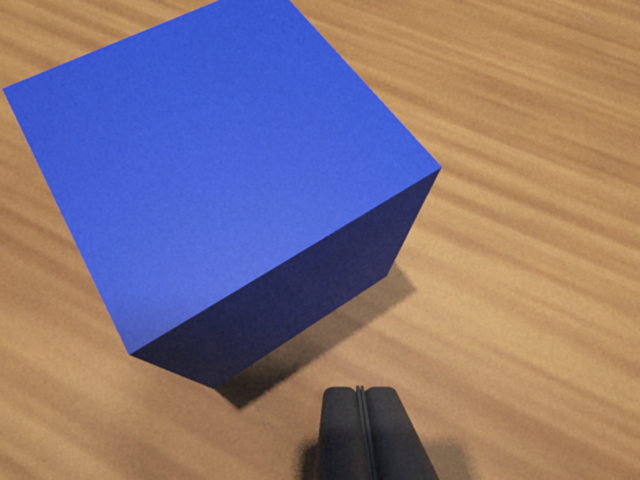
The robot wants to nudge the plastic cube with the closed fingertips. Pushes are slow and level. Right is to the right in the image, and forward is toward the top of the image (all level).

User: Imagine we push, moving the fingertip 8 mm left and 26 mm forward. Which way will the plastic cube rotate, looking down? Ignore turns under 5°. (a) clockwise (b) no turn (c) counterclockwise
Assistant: c

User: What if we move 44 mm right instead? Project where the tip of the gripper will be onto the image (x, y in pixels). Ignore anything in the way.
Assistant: (569, 400)

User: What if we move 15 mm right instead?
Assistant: (431, 400)

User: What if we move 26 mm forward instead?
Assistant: (354, 280)
